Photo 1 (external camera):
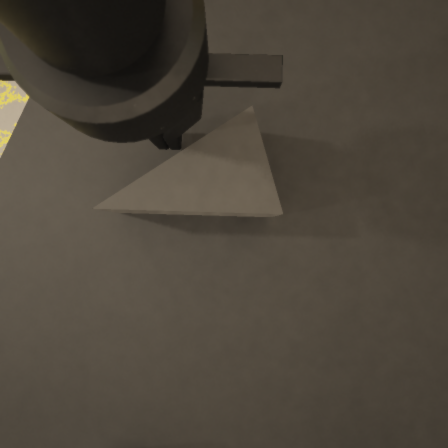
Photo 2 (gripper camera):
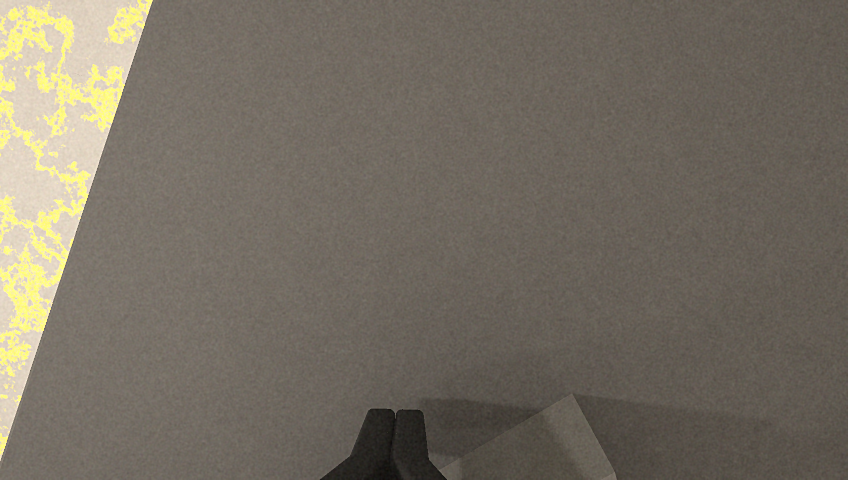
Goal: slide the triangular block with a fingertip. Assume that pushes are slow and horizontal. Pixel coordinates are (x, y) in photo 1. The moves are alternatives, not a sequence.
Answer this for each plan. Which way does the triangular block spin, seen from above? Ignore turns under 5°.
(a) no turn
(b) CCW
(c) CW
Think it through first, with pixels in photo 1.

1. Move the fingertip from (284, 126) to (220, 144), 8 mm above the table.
Center of mass: (210, 181)
Looking along the push, its line passes 28 mm right of the center of mass.
Pushing on the right turns it counterclockwise.
Answer: b

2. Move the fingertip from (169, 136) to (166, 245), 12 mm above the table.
Center of mass: (210, 181)
Looking along the push, its line passes 32 mm right of the center of mass.
Pushing on the right turns it counterclockwise.
Answer: b

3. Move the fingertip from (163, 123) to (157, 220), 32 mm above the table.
Center of mass: (210, 181)
Looking along the push, its line passes 33 mm right of the center of mass.
Pushing on the right turns it counterclockwise.
Answer: b

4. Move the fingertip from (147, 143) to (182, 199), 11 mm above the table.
Center of mass: (210, 181)
Looking along the push, its line passes 25 mm right of the center of mass.
Pushing on the right turns it counterclockwise.
Answer: b

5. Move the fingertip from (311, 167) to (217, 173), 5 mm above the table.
Center of mass: (210, 181)
Looking along the push, its line passes 9 mm right of the center of mass.
Pushing on the right turns it counterclockwise.
Answer: b

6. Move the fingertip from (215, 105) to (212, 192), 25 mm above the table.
Center of mass: (210, 181)
Looking along the push, its line passes 2 mm left of the center of mass.
The fingertip meets that side 35° from head-on, so it slides along it, and the force ends up left of the center of mass.
That turns it clockwise.
Answer: c
